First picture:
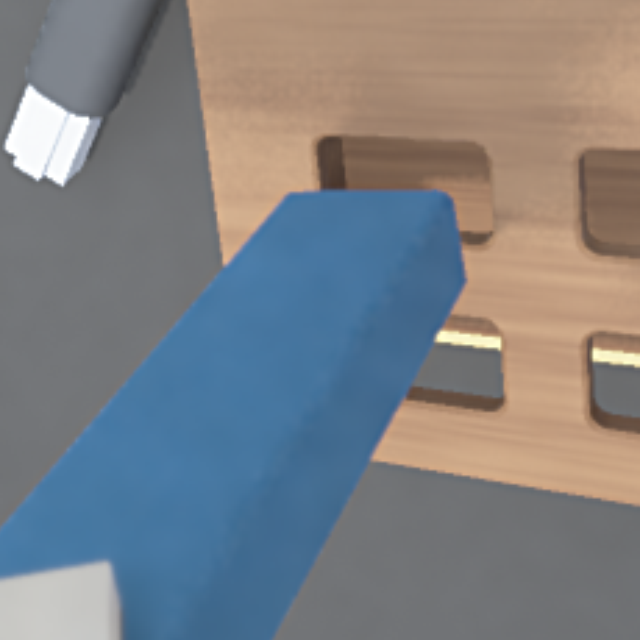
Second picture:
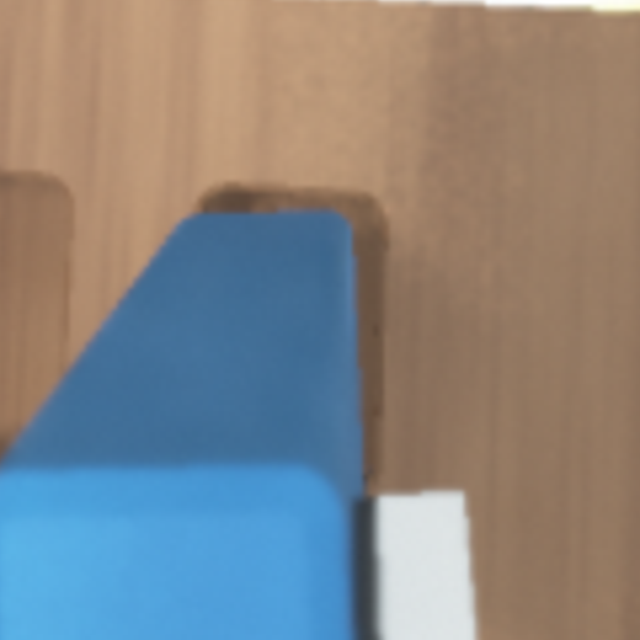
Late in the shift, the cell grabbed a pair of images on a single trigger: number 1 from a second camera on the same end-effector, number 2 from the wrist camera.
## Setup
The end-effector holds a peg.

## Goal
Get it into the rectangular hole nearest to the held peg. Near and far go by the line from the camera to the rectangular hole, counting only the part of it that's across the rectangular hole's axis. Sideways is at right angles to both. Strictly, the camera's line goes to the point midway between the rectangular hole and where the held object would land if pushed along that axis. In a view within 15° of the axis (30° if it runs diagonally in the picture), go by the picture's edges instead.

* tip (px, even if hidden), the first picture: (375, 235)
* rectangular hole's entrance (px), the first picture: (401, 191)
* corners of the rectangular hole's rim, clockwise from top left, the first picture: (312, 136), (486, 145), (493, 248), (323, 234)
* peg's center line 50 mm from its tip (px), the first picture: (195, 495)
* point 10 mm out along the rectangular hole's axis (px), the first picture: (375, 228)
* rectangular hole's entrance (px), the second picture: (285, 341)
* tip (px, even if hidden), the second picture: (267, 361)
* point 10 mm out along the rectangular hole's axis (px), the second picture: (280, 361)
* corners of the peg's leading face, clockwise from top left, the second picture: (190, 231), (334, 227), (346, 493), (200, 497)
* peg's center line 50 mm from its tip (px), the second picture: (230, 513)
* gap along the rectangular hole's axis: 10 mm
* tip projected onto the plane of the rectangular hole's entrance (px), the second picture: (273, 340)
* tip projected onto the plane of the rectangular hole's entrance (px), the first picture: (401, 198)
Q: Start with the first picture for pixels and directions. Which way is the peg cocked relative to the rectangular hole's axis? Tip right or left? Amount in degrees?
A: right, 0.2°
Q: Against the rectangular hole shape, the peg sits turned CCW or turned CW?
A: CCW
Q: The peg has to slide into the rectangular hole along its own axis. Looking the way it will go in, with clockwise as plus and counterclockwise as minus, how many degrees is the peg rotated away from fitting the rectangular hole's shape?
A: -4.8°
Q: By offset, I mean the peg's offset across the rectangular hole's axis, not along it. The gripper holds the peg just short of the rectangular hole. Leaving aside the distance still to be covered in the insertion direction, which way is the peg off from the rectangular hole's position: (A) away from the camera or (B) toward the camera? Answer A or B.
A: A
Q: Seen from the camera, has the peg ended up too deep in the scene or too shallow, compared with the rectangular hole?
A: Too deep
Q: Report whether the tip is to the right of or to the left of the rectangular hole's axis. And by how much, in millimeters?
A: 0 mm
